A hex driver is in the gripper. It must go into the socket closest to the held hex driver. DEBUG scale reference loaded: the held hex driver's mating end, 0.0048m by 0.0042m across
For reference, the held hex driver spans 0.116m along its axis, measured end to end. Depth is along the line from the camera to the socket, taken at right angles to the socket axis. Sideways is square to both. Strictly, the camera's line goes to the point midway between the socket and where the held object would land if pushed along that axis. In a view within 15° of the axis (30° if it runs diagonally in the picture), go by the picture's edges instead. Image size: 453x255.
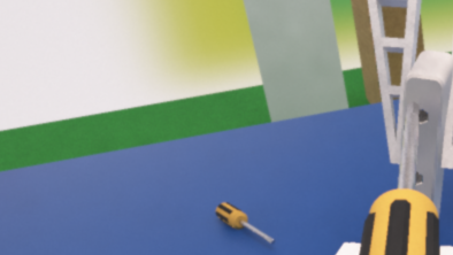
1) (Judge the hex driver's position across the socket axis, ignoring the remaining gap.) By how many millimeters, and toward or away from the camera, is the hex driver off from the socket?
2 mm toward the camera.
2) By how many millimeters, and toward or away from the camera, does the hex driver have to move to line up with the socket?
2 mm away from the camera.
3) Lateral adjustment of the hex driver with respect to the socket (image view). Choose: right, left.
Right
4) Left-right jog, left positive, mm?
-4 mm
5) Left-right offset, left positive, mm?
4 mm
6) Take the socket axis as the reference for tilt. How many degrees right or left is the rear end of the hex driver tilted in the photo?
9° right.
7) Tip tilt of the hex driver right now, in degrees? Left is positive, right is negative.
+9°
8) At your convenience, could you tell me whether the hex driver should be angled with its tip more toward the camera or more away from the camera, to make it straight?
Toward
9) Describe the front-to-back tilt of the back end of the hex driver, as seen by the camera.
Leaning toward the camera
